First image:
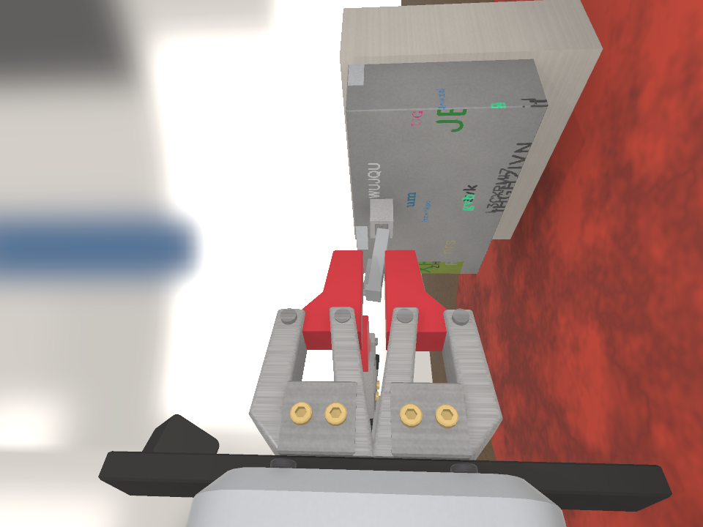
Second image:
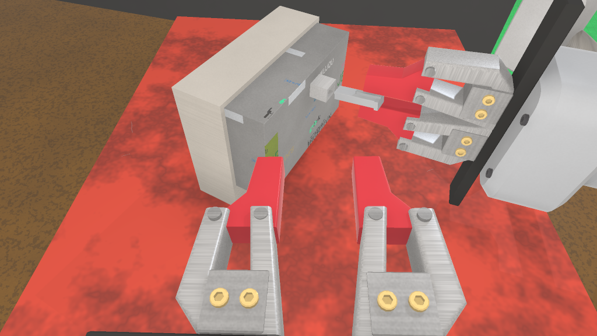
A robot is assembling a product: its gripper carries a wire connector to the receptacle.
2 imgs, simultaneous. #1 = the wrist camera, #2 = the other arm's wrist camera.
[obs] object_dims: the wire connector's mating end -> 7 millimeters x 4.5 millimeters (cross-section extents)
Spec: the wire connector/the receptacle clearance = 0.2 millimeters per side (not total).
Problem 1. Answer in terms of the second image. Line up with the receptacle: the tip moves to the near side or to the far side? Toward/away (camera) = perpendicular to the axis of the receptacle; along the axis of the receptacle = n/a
near side
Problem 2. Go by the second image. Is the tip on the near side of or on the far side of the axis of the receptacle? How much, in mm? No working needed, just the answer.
1.7 mm to the far side
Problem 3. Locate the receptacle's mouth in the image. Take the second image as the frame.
(331, 90)
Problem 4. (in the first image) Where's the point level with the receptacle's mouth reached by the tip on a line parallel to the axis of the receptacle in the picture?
(383, 227)
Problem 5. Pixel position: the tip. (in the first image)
(383, 233)
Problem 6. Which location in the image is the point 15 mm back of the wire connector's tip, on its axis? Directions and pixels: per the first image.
(377, 270)
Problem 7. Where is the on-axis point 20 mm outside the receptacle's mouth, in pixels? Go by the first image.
(381, 278)
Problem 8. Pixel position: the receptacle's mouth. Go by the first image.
(381, 229)
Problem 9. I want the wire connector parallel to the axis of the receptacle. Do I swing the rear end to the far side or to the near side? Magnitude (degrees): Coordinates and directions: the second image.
7° to the far side
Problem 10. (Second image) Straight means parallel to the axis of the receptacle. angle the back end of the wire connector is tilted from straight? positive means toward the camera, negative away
+7°
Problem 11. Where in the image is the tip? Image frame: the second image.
(336, 92)
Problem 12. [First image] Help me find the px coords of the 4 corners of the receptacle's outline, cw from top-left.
(374, 223), (388, 223), (388, 235), (374, 235)
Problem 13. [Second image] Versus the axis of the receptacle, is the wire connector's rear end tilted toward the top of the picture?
yes
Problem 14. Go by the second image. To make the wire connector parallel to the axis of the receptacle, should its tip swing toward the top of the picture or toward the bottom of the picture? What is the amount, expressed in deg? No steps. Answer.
6° up
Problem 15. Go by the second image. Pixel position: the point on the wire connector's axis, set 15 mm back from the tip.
(363, 98)
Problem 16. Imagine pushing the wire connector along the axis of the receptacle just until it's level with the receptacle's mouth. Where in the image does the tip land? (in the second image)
(332, 90)
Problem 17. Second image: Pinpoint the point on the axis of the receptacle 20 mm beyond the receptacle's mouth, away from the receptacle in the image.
(366, 103)
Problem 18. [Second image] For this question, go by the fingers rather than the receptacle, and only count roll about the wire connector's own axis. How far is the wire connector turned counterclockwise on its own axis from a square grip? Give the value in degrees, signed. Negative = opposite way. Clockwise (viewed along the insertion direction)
0
